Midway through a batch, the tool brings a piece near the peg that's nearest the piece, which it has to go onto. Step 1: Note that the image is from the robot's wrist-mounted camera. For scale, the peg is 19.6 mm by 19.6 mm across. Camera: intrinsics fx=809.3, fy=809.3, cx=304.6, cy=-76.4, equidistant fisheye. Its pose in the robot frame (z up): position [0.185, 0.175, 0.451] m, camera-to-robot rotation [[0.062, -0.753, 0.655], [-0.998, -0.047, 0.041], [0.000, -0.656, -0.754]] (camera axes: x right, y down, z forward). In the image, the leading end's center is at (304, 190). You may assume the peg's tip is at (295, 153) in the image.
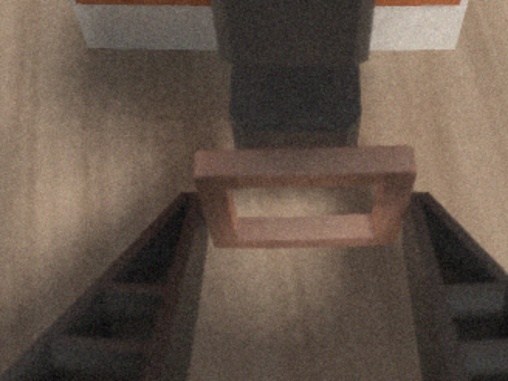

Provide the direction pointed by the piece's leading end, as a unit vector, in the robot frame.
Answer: [1.00, 0.09, -0.01]
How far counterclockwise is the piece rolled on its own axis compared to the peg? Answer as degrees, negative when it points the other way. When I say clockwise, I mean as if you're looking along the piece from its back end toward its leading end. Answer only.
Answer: 0.0
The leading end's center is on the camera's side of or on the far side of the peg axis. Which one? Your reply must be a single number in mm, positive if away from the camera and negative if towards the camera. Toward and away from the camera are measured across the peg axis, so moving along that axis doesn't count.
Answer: -2.5
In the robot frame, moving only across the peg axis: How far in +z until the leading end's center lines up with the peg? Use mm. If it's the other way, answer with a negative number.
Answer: -2.4
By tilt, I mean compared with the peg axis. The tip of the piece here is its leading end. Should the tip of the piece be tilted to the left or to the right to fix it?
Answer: The tip should be tilted to the right.
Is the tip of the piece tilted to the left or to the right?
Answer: The tip is tilted to the left.
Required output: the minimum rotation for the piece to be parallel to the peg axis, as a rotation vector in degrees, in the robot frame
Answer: [0, -1, -2]
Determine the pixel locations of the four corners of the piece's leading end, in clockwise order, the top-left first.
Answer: (193, 148), (415, 143), (394, 221), (214, 225)
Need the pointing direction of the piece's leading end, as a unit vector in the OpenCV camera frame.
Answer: [-0.03, -0.74, 0.67]
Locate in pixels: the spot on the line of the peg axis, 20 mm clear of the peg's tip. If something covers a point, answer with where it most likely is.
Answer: (295, 275)
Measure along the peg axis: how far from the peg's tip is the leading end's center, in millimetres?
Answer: 7.3 mm
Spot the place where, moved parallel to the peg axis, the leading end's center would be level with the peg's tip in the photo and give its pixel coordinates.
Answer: (304, 146)
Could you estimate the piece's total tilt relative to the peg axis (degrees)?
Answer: 1.7
